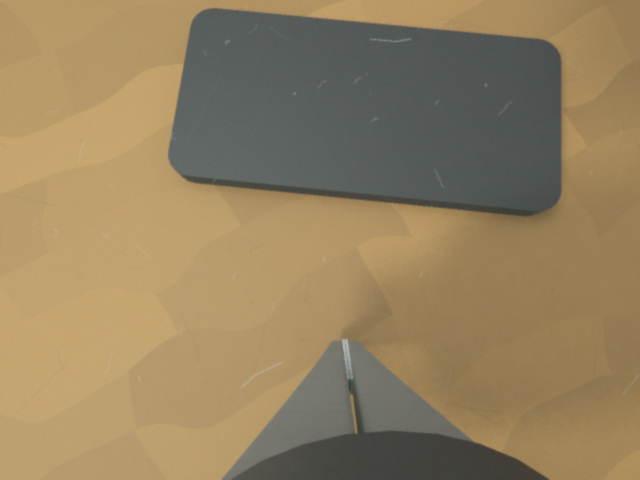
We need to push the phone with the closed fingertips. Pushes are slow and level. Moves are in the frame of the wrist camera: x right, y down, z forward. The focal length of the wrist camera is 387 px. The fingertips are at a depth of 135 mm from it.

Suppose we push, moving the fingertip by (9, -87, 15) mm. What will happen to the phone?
It slides along with almost no turn.

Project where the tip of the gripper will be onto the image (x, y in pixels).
(366, 111)

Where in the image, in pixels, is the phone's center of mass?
(367, 110)

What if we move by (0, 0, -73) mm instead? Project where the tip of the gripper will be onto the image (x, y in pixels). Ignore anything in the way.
(373, 469)

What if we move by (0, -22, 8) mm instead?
(343, 280)

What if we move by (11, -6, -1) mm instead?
(377, 330)

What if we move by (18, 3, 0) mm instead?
(395, 356)
